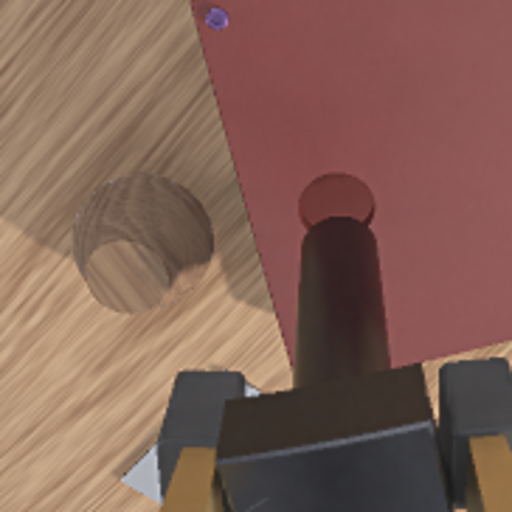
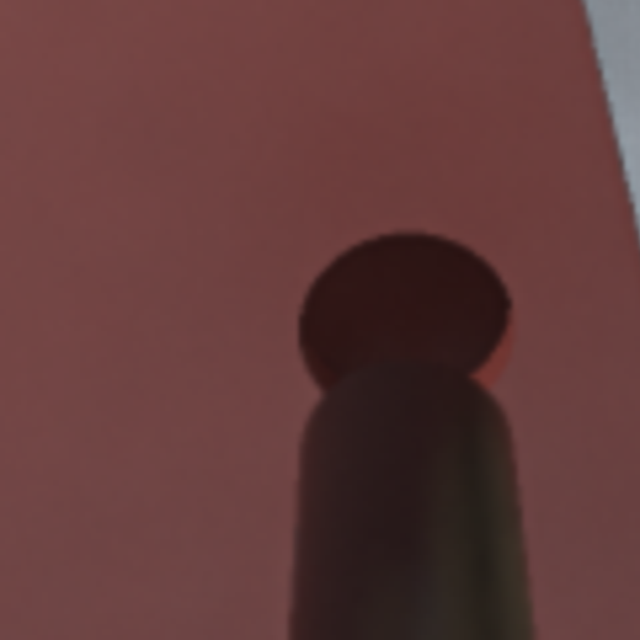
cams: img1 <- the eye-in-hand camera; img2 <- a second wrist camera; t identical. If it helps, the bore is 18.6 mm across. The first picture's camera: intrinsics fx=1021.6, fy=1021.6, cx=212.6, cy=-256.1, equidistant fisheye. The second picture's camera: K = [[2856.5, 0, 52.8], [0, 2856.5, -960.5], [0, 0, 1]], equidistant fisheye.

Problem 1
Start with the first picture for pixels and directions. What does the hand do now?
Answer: It's lined up and straight, so guide it straight in.
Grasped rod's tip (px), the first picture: (339, 250)
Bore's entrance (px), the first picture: (336, 208)
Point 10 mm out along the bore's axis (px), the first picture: (337, 223)
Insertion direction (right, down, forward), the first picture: [0.11, 0.07, 0.99]
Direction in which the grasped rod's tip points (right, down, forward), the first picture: [0.10, 0.07, 0.99]
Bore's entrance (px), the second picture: (406, 330)
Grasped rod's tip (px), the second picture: (406, 454)
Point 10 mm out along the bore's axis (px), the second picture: (408, 375)
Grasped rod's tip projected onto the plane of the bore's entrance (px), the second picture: (402, 333)
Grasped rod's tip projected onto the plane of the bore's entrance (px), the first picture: (338, 207)
